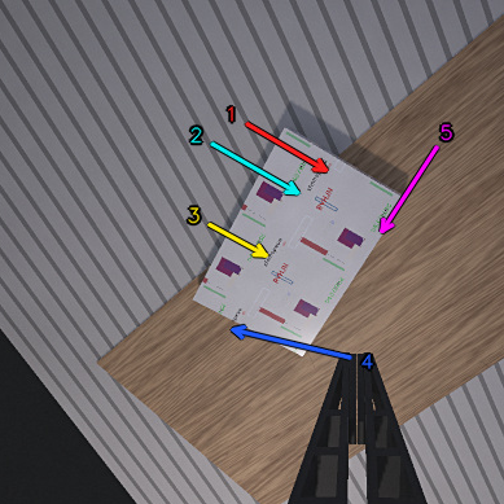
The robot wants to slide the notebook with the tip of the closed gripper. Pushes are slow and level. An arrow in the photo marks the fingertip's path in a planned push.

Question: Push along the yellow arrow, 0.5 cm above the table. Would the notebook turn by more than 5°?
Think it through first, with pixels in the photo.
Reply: The push goes from [209, 224] to [265, 255].
In the photo, it goes mostly right.
The center of mass is at [295, 248].
The push's line passes below the center of mass.
Pushing right, below the center of mass, turns it counterclockwise.
Answer: Yes.
